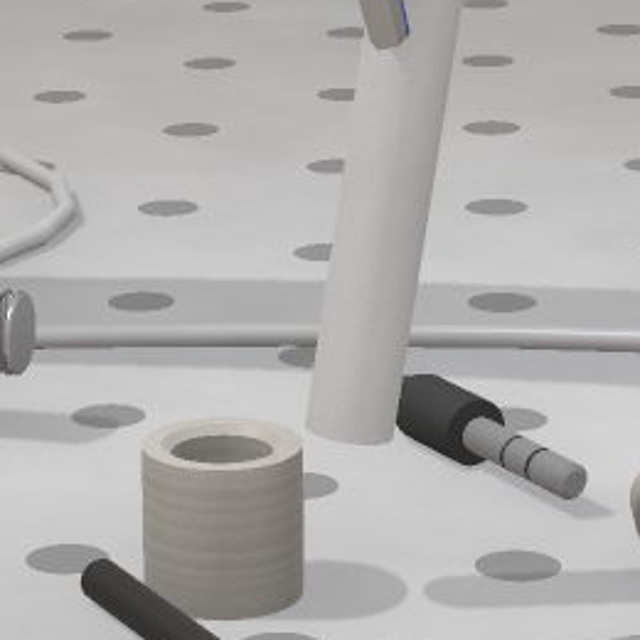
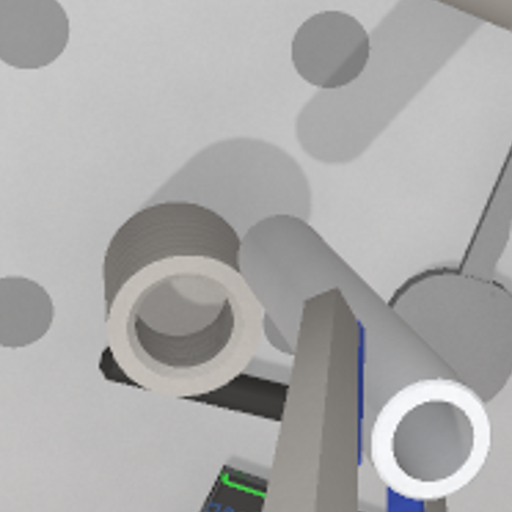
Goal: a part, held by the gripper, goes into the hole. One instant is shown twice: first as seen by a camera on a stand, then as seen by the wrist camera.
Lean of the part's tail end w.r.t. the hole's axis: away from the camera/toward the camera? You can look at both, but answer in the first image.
away
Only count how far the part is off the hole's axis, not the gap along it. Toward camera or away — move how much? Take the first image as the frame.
1 mm away from the camera.
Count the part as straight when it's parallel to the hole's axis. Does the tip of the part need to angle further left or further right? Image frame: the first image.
Further right
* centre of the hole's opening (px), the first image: (222, 443)
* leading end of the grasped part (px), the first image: (348, 432)
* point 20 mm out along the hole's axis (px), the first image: (220, 322)
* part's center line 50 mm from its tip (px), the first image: (397, 118)
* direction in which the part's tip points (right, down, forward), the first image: [-0.11, 0.95, 0.30]
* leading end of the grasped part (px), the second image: (280, 256)
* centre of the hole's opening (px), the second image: (185, 326)
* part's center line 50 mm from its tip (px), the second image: (354, 346)
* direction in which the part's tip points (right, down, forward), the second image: [-0.24, -0.18, 0.95]
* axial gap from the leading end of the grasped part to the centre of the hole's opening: 2 mm
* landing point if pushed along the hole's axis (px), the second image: (278, 251)
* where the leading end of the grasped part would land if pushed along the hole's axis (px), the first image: (348, 444)
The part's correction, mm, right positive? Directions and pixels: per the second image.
-18 mm
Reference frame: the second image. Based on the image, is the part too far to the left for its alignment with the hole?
No
